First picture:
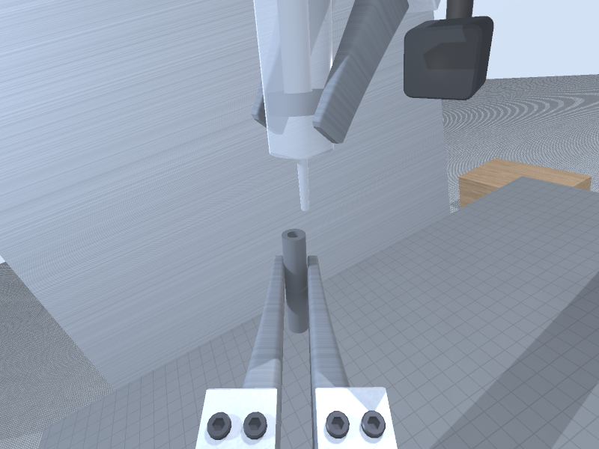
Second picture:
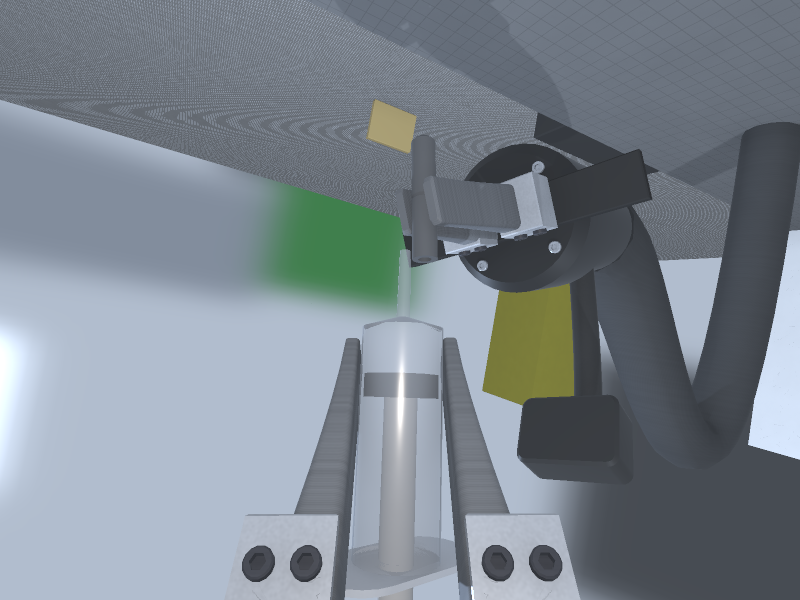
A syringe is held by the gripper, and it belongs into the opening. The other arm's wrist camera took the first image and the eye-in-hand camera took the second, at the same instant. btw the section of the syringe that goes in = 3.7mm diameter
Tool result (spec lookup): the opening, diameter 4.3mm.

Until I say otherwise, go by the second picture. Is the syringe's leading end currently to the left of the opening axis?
Yes
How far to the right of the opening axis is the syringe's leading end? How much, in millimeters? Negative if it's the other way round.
-6
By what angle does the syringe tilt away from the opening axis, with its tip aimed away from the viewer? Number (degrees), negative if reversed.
0
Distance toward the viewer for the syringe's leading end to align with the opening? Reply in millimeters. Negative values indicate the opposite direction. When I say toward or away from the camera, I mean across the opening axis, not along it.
-15
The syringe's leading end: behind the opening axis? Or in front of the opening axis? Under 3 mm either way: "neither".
In front
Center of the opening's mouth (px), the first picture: (293, 234)
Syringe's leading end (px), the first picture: (305, 209)
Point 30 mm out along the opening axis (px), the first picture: (288, 145)
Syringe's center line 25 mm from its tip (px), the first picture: (301, 141)
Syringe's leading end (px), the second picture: (405, 251)
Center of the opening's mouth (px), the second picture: (425, 259)
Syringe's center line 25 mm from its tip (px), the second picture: (402, 338)
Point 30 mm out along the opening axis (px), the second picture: (426, 354)
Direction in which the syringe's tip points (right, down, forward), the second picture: [0.03, -0.98, 0.21]
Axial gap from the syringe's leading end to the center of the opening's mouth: 2 mm
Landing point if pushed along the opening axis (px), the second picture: (405, 244)
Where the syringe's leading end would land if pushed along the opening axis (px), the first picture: (305, 214)
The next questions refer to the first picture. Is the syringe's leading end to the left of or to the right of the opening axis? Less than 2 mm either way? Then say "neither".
Right
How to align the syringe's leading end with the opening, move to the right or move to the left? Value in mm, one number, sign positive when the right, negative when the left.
-4
